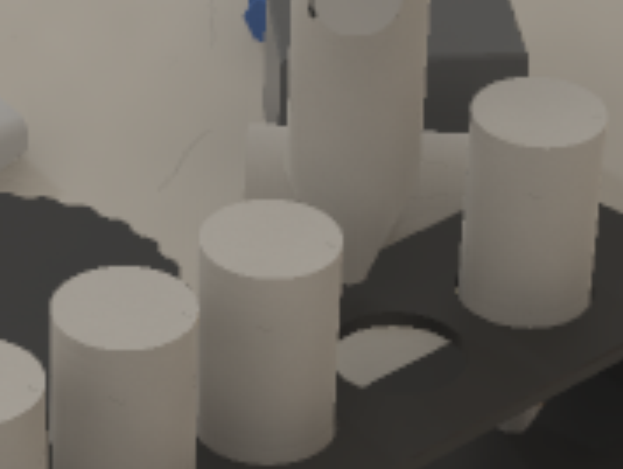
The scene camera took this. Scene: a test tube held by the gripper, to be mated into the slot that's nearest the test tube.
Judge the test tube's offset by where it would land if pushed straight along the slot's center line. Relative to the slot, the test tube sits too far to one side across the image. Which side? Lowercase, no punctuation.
left
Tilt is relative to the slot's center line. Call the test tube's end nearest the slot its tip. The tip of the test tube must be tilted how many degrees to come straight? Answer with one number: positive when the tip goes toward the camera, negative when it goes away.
-5°
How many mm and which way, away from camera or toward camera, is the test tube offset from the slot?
12.8 mm away from the camera.
